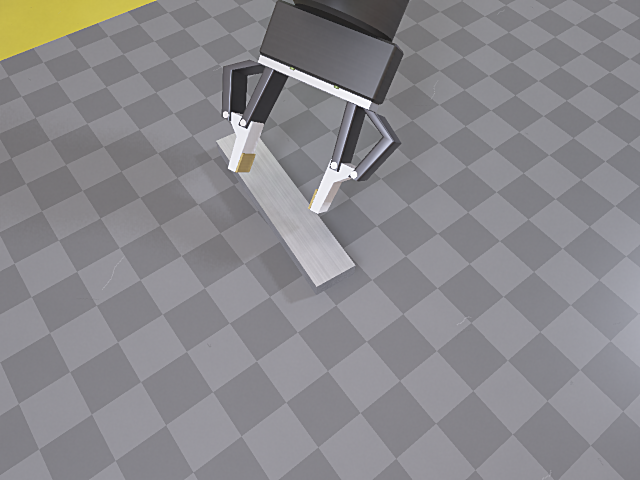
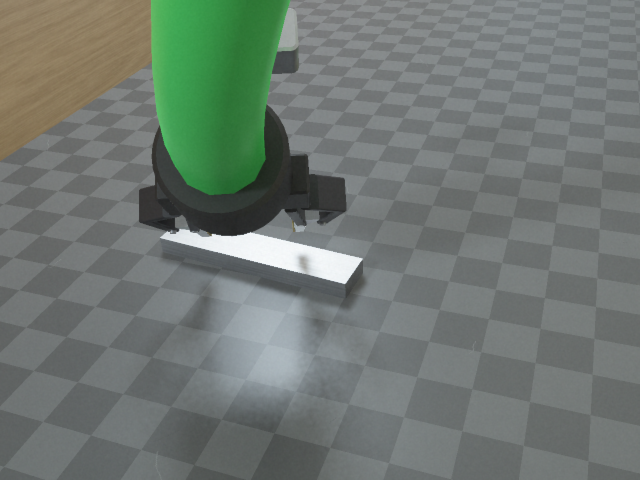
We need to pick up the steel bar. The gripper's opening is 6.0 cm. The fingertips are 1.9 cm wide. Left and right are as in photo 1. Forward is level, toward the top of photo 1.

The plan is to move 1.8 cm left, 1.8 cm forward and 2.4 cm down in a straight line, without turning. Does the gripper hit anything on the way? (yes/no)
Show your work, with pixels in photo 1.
Path of the gripper's tip: [277, 189] to [257, 189]
Height above the table: 3.3 cm to 0.9 cm
After 1.9 cm, a finger hits the steel bar at [313, 209].
Answer: yes
